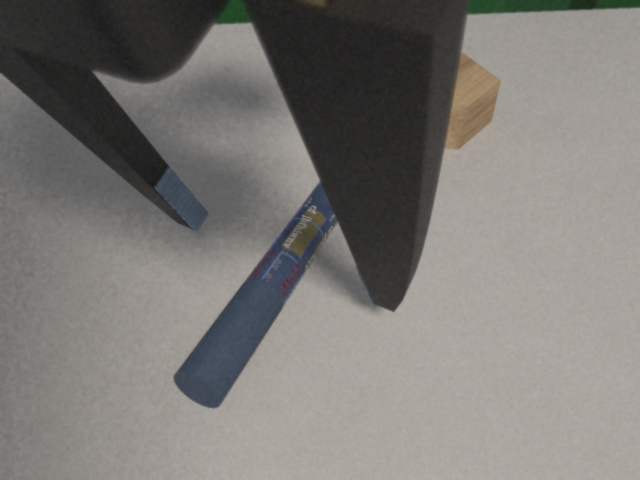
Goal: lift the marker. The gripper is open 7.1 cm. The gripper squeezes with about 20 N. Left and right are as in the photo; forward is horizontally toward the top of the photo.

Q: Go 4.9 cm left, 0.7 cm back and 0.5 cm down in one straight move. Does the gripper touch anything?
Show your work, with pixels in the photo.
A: Path of the gripper's tip: (283, 255) to (142, 278)
Height above the table: 1.7 cm to 1.2 cm
After 3.6 cm, a finger hits the marker at (260, 322).
Answer: Yes.
